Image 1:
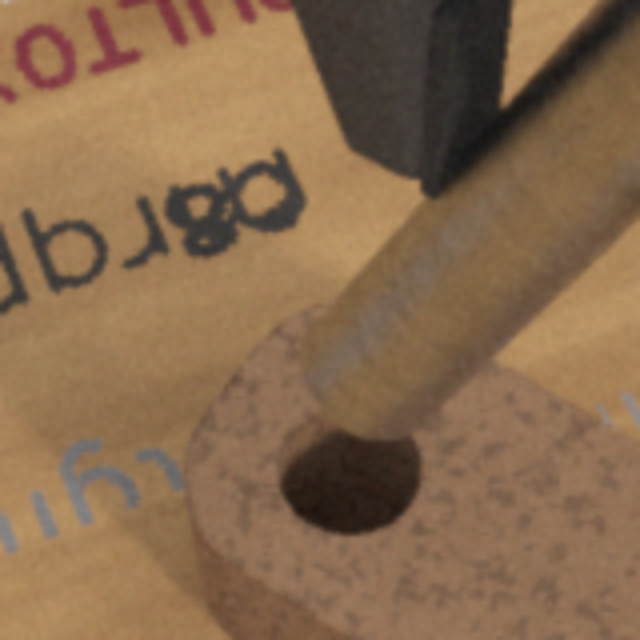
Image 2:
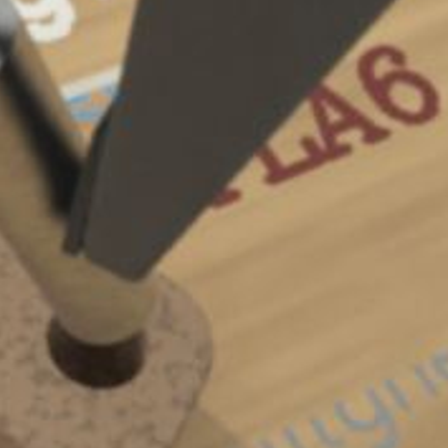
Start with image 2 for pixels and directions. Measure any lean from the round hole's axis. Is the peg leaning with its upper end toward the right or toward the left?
Its upper end is leaning toward the left.
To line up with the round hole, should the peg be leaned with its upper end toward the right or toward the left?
Its upper end should be leaned toward the right.
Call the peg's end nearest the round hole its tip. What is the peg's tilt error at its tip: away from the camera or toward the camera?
The tip is off by 10.2° away from the camera.
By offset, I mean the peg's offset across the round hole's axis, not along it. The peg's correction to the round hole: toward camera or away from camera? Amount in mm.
Away from camera, 1 mm.
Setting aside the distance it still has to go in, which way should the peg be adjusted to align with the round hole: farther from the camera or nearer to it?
Farther
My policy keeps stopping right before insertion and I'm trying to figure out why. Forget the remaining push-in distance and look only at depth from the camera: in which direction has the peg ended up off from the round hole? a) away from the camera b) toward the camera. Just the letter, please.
b
